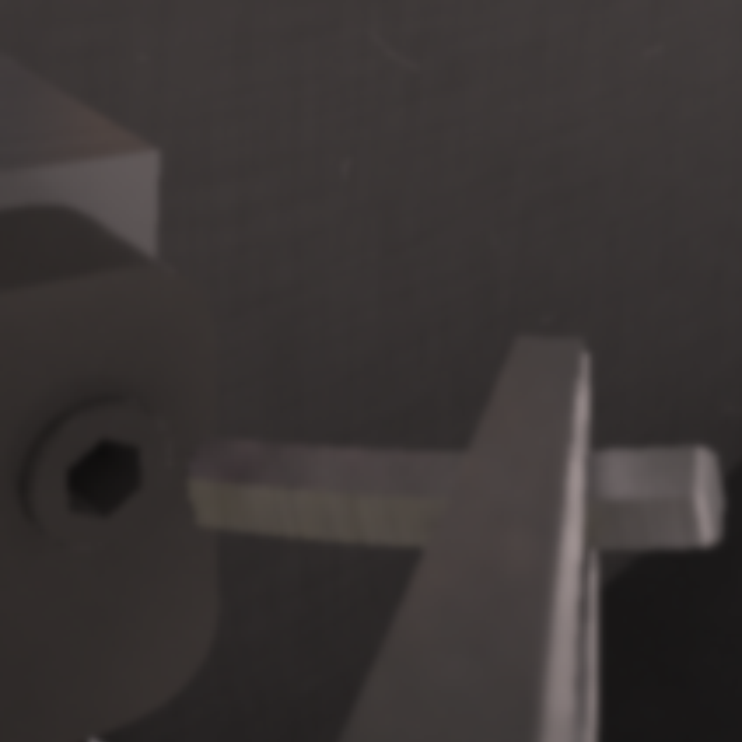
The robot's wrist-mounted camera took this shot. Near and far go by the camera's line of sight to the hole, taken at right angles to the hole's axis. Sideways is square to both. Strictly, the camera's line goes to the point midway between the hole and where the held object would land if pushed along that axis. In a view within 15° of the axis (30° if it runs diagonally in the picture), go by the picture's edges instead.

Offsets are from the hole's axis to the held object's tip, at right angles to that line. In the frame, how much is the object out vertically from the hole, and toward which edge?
5.2 mm, toward the top edge
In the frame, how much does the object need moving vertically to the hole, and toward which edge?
5.2 mm, toward the bottom edge
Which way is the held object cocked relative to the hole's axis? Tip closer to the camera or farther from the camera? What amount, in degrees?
closer, 2°
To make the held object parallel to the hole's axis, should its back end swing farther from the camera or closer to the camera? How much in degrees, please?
closer, 2°
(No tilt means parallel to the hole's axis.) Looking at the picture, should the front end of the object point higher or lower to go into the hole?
higher
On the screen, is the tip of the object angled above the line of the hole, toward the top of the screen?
No
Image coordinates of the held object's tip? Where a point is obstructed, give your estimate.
[208, 482]
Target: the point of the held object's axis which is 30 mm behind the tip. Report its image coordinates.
[610, 501]
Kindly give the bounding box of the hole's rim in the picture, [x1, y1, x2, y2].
[66, 438, 141, 518]
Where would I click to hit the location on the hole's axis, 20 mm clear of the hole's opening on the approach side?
[274, 604]
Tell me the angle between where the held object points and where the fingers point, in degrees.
86°
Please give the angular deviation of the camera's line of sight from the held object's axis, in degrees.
60°
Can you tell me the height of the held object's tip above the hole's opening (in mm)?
13.0 mm
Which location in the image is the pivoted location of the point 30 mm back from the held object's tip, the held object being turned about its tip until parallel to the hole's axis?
[545, 681]
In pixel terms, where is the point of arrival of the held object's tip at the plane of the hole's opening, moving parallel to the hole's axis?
[102, 404]
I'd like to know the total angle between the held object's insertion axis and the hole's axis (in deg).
27°
